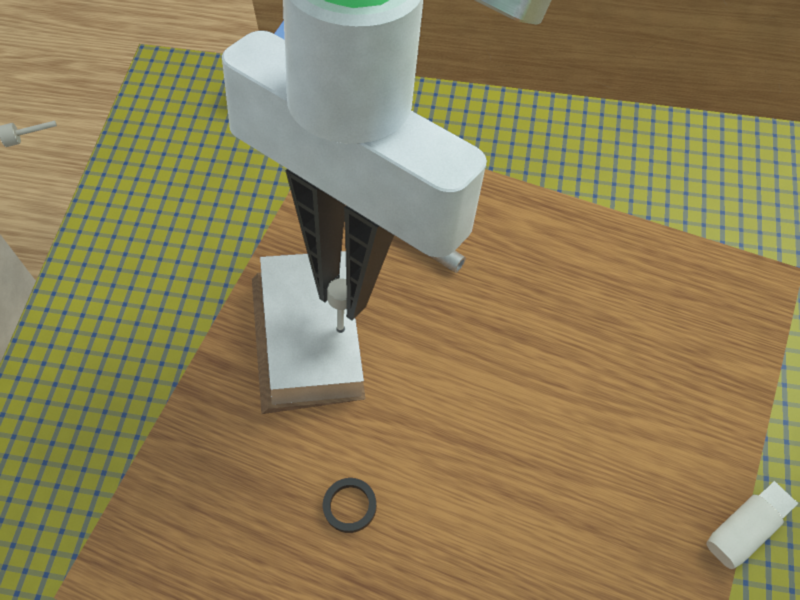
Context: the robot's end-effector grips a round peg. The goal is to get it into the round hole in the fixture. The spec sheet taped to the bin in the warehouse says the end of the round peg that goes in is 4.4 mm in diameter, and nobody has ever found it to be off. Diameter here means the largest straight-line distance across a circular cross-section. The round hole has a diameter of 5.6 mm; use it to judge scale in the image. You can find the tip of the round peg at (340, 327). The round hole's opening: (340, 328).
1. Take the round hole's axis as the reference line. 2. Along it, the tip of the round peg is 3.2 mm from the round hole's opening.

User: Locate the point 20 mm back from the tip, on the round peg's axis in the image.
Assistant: (340, 308)
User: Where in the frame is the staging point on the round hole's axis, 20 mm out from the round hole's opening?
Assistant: (342, 313)
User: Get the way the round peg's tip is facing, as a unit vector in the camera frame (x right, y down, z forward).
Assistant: [-0.07, 0.59, 0.80]
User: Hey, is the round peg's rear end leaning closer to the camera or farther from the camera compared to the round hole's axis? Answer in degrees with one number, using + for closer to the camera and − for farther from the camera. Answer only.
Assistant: -6.2
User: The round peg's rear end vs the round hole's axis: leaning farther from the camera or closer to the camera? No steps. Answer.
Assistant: Farther
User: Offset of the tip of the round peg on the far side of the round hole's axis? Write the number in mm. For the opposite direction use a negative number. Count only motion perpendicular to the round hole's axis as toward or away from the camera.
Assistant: 0
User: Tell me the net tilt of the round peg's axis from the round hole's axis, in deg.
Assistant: 6.4
